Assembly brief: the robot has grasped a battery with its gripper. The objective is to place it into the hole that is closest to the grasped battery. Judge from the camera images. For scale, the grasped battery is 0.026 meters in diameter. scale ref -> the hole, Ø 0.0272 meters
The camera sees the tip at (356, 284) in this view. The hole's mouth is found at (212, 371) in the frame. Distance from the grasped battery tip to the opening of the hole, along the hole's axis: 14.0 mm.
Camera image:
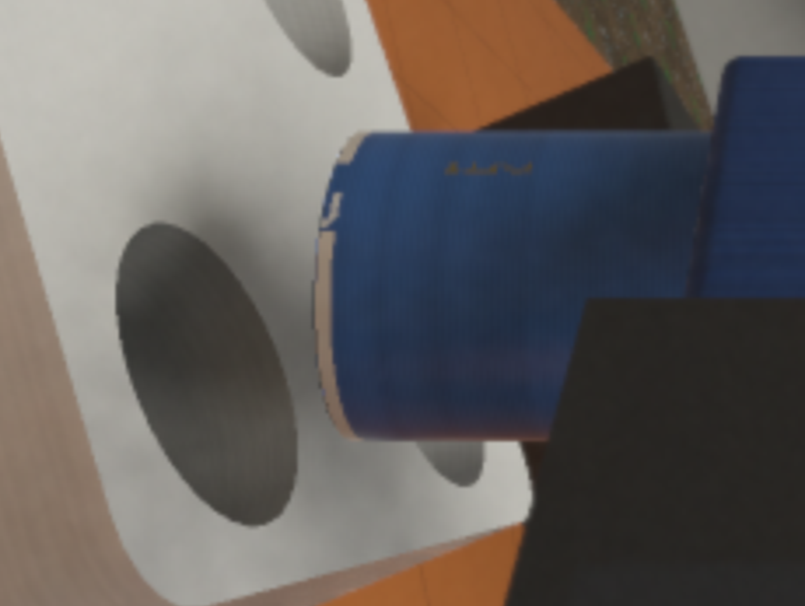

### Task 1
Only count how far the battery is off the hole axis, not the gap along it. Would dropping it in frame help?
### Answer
Yes

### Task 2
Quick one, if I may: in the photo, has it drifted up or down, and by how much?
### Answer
Up, 2.1 mm

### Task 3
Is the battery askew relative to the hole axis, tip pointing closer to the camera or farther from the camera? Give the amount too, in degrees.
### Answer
closer, 4°

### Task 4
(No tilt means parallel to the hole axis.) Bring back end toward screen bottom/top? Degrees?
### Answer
Toward screen top, 23°

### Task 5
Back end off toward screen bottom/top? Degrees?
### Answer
Toward screen bottom, 23°

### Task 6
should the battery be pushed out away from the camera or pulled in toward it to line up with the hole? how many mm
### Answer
pulled in toward the camera, 1.0 mm

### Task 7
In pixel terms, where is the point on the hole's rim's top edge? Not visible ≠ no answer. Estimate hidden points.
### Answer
(151, 223)

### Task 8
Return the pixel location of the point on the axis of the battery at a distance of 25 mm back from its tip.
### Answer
(651, 284)

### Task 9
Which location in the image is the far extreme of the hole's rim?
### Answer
(274, 344)

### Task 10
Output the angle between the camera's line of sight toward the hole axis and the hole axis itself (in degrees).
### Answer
65°

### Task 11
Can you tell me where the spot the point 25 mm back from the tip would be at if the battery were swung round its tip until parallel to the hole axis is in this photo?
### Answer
(625, 170)

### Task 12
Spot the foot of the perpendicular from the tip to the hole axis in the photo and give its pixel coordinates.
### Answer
(362, 309)

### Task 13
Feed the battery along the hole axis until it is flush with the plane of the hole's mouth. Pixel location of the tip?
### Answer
(208, 346)
